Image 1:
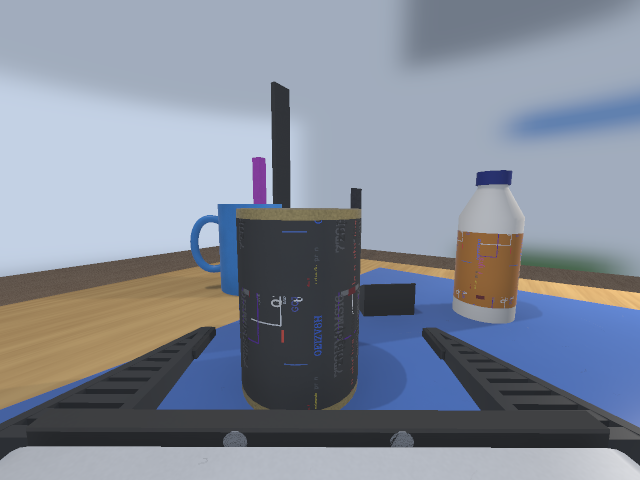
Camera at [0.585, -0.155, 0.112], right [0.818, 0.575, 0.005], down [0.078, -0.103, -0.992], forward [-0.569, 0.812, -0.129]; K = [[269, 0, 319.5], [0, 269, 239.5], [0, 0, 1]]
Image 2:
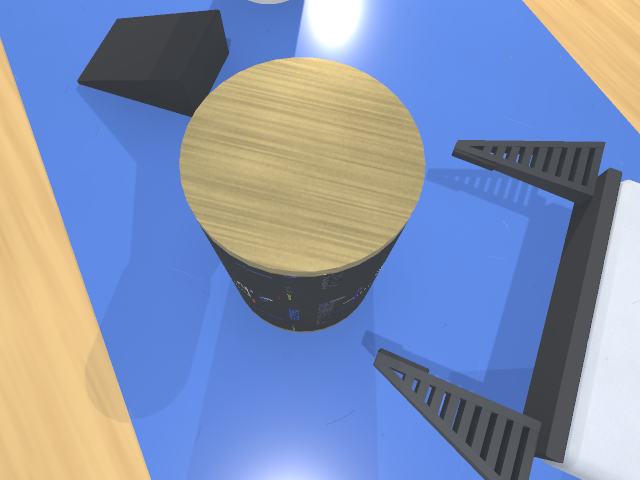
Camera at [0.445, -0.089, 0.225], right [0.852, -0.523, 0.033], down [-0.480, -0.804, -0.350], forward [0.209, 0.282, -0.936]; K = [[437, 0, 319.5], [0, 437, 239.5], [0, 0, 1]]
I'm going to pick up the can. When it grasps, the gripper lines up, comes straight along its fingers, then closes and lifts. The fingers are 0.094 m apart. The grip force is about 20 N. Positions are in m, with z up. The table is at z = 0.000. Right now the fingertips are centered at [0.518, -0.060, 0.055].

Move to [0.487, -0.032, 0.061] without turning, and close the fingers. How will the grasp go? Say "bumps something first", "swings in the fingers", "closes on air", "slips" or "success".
success
